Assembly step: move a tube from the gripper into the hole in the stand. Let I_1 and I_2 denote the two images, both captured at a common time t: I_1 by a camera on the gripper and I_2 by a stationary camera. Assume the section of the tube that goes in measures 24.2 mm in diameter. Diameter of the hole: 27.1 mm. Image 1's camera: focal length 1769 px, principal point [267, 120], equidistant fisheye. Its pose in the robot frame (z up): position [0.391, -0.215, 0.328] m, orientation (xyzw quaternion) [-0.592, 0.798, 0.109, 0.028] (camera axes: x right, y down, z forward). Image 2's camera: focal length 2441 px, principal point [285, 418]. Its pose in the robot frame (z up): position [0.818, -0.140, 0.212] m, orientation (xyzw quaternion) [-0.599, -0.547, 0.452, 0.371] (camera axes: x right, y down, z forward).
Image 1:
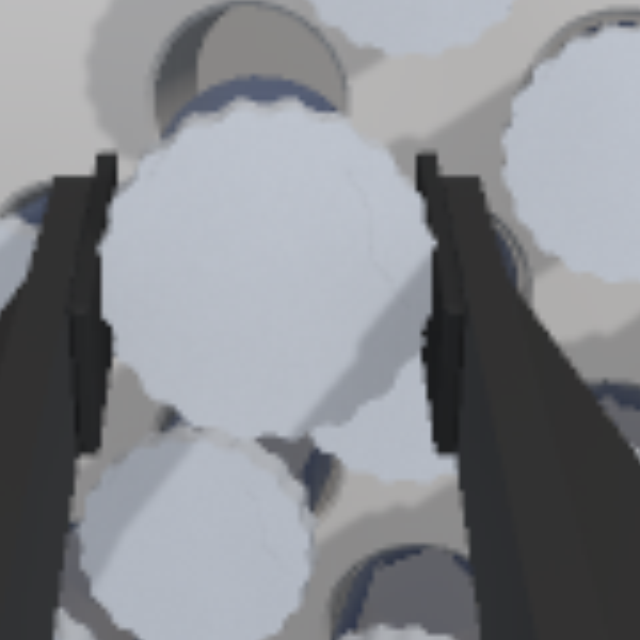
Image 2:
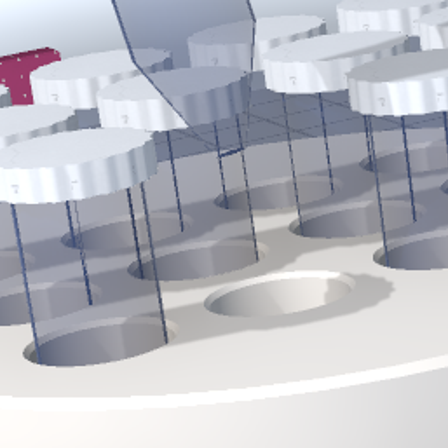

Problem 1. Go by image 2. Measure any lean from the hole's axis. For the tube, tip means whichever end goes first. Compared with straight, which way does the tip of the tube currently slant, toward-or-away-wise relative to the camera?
Toward the camera
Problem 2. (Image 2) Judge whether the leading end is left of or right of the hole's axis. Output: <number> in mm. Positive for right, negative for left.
-5.2
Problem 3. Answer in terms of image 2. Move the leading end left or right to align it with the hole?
right
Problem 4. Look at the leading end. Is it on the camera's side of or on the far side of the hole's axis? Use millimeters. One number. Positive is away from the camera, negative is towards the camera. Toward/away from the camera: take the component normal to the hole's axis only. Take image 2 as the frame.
4.0
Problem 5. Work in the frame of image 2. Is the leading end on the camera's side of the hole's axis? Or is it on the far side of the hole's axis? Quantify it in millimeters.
4.0 mm to the far side
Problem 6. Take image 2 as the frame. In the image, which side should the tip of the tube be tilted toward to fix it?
Left
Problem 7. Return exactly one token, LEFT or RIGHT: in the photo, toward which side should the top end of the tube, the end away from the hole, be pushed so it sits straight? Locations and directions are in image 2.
RIGHT
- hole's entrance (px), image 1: [246, 103]
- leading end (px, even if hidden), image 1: [255, 149]
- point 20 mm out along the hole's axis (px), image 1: [217, 124]
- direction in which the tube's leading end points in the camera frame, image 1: [-0.02, -0.16, 0.99]
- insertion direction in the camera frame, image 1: [0.17, -0.14, 0.97]
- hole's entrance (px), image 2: [279, 293]
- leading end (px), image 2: [231, 152]
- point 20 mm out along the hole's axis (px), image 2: [265, 190]
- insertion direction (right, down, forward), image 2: [0.13, 0.94, 0.32]
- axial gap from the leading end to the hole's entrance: 27.3 mm
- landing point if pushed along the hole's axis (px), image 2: [251, 291]
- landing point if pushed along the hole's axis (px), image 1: [291, 118]
